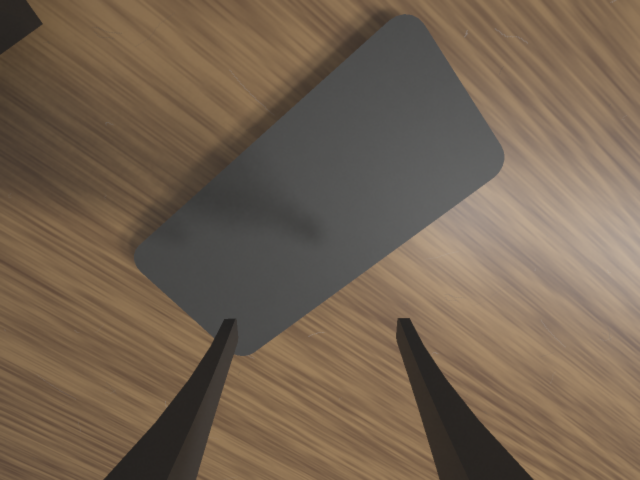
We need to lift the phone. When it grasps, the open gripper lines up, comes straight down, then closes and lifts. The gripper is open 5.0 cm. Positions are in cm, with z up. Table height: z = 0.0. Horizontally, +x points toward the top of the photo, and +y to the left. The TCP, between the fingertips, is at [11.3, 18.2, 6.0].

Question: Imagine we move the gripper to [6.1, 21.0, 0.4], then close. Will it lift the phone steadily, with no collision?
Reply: No.

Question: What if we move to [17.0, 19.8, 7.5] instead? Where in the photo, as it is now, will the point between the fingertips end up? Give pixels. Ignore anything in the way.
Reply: [244, 147]
